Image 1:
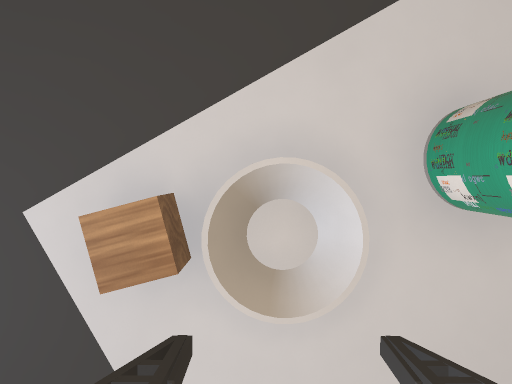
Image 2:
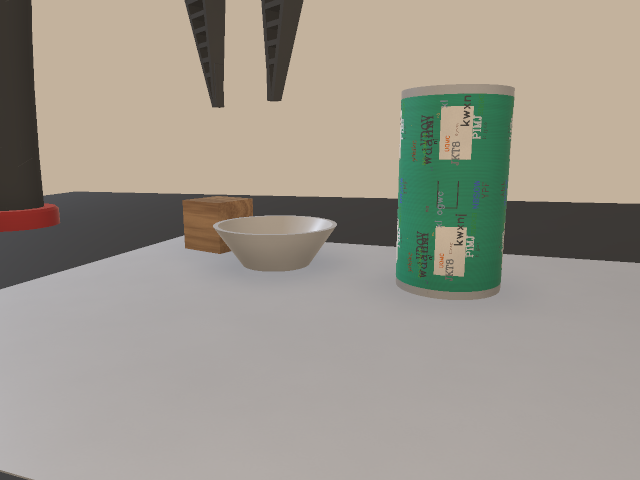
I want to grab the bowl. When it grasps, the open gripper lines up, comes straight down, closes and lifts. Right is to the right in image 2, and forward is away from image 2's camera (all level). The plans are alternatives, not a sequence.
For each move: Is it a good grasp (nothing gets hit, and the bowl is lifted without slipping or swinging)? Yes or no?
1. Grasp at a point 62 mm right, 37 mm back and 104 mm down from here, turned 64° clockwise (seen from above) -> No
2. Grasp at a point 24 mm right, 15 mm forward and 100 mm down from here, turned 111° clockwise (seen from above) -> No
